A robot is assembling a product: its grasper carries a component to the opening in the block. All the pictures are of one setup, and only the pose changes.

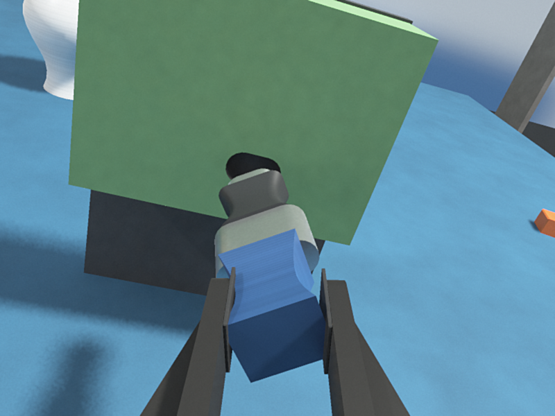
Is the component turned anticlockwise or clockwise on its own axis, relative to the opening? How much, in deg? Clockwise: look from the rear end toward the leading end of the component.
33° anticlockwise
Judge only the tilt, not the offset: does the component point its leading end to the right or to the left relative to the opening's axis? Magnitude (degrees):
6° left
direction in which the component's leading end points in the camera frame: [-0.13, -0.50, 0.85]
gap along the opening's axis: 12 mm

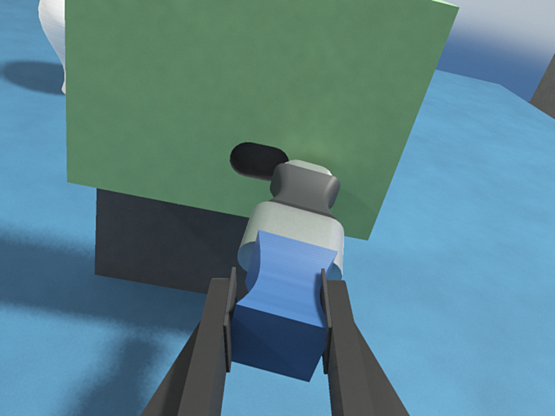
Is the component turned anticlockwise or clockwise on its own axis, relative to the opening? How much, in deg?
1° clockwise
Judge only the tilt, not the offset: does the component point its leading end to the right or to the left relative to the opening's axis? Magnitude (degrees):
8° right
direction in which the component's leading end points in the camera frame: [0.15, -0.56, 0.82]
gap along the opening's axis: 3 mm

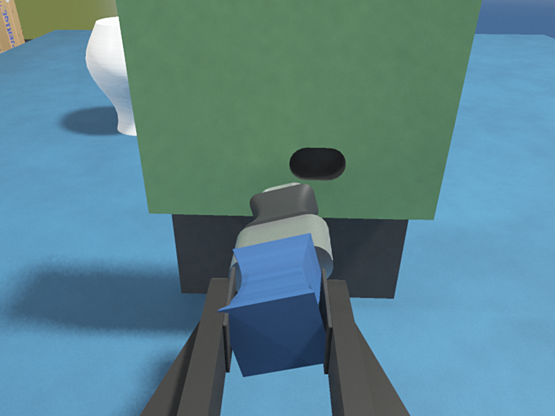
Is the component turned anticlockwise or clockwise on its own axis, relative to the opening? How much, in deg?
15° anticlockwise
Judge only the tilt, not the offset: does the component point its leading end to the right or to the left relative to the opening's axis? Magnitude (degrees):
0°
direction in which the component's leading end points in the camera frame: [0.04, -0.42, 0.91]
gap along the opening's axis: 11 mm

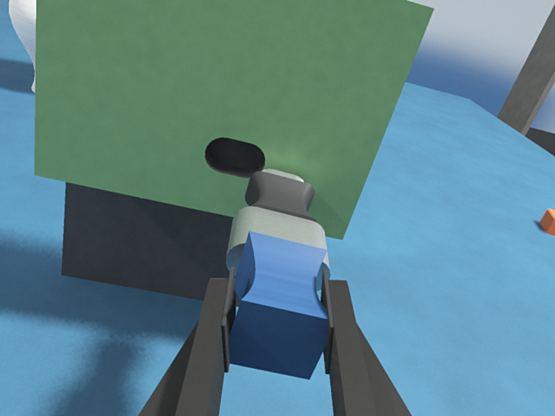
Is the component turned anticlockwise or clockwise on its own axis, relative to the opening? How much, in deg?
1° clockwise
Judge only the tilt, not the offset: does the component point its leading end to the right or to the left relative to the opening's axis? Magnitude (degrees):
2° right
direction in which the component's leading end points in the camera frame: [0.01, -0.51, 0.86]
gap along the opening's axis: 2 mm

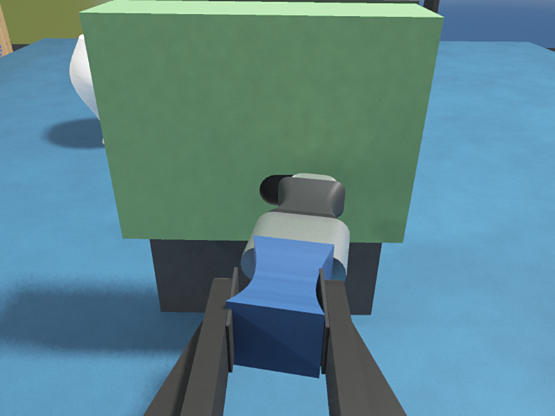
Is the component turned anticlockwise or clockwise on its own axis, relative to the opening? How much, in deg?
0°
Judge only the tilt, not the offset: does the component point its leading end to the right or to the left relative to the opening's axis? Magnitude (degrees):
10° right
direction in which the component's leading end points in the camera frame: [0.18, -0.49, 0.85]
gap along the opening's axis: 9 mm

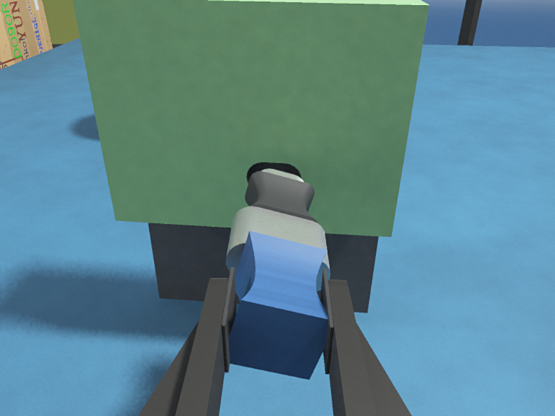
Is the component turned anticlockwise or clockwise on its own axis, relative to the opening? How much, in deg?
15° clockwise
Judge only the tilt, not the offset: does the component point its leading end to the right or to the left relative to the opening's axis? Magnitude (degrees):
5° left
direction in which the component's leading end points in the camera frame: [0.01, -0.51, 0.86]
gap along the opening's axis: 11 mm

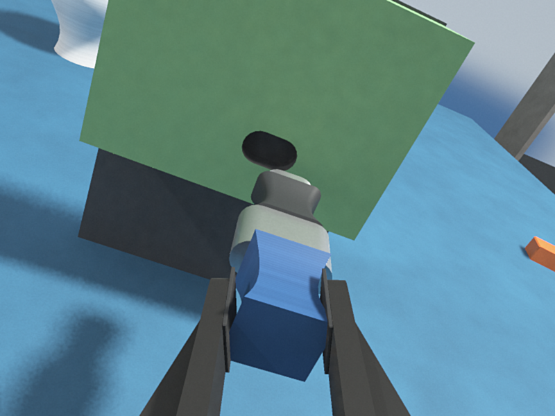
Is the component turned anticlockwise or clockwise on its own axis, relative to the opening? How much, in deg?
3° anticlockwise
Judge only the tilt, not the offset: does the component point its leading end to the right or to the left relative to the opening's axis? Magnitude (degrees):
2° right
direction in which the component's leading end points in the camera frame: [0.05, -0.50, 0.87]
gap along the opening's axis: 12 mm

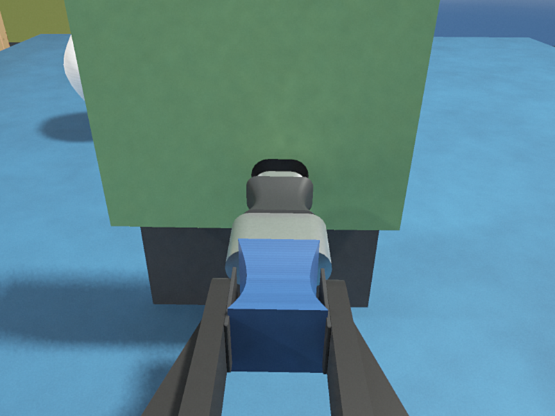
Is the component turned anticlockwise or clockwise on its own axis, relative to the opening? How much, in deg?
0°
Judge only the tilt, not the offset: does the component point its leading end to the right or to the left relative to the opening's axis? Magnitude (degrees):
0°
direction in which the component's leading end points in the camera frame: [0.01, -0.51, 0.86]
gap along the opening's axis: 7 mm
